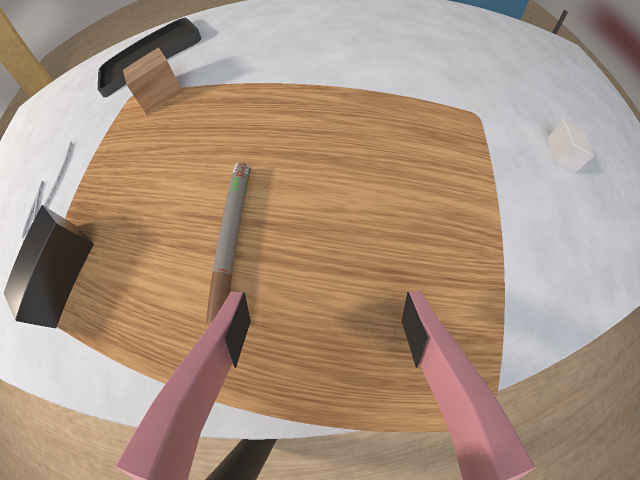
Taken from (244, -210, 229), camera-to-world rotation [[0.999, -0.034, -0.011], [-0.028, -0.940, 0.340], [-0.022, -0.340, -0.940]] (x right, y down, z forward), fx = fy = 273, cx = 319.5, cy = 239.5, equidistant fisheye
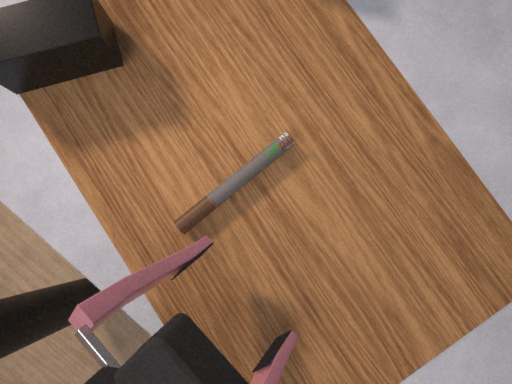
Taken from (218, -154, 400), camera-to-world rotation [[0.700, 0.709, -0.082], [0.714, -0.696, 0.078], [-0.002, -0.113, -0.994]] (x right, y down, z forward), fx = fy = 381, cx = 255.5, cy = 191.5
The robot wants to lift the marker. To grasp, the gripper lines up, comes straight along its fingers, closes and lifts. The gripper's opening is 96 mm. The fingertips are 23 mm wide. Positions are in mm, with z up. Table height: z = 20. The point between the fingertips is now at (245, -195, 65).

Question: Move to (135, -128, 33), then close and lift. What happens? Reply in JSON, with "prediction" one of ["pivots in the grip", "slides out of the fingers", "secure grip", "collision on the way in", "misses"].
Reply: {"prediction": "secure grip"}

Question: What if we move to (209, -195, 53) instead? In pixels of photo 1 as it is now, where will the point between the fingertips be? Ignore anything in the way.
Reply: (271, 311)

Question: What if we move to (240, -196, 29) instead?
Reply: (319, 315)

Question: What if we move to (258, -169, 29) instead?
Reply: (342, 278)

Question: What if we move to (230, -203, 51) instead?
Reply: (303, 324)

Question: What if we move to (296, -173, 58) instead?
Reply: (403, 273)
